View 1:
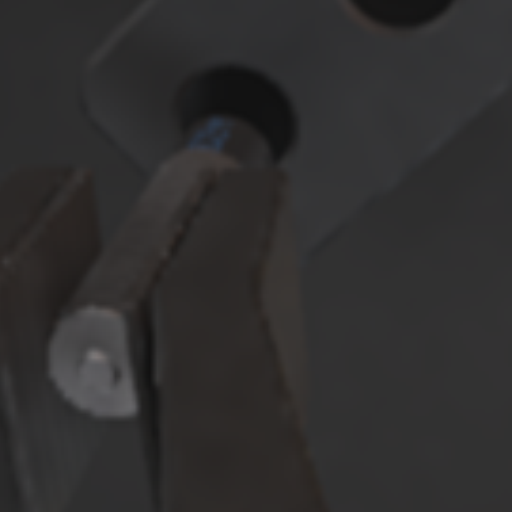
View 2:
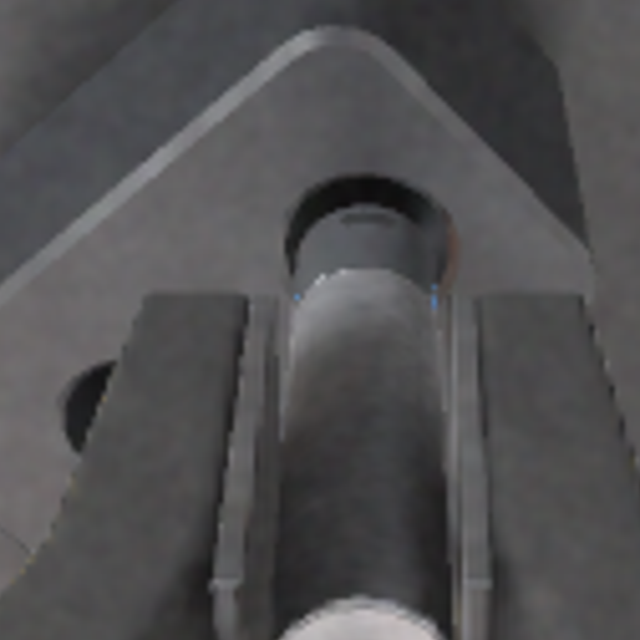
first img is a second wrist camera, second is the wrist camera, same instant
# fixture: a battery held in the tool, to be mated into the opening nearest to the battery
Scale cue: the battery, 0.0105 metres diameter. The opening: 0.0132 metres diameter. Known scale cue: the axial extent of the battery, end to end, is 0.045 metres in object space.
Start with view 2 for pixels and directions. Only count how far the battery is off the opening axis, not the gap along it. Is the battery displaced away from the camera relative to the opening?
No
